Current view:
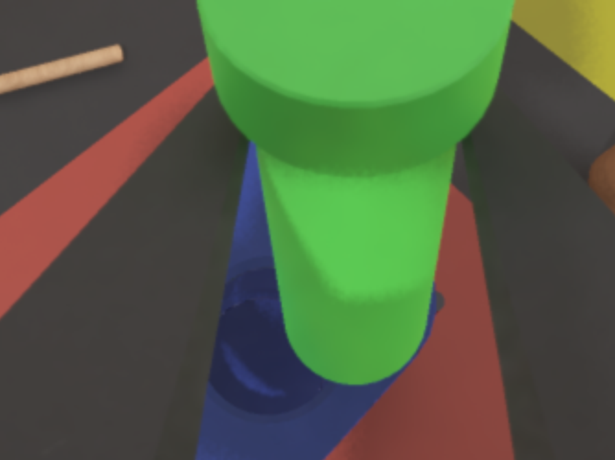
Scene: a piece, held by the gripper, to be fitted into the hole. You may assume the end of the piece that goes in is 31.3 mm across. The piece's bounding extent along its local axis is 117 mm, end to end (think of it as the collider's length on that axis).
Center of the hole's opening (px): (271, 335)
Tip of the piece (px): (355, 310)
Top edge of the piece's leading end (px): (356, 243)
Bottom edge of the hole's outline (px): (266, 413)
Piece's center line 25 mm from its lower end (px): (355, 265)
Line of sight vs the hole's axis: 12°
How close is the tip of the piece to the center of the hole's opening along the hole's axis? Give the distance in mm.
Unclear when looking along the axis: probably 8 to 32 mm. A look from the side would help.
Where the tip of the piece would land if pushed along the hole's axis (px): (346, 325)
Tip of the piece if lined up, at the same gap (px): (276, 321)
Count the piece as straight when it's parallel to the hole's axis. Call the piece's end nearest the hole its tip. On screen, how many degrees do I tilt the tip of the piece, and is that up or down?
7°, up
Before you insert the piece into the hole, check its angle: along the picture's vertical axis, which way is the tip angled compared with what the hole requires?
Down
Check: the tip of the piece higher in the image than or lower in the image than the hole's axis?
Higher
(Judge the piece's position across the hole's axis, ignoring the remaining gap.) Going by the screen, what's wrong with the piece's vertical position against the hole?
It's high
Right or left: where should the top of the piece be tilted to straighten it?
right
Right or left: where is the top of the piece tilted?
left
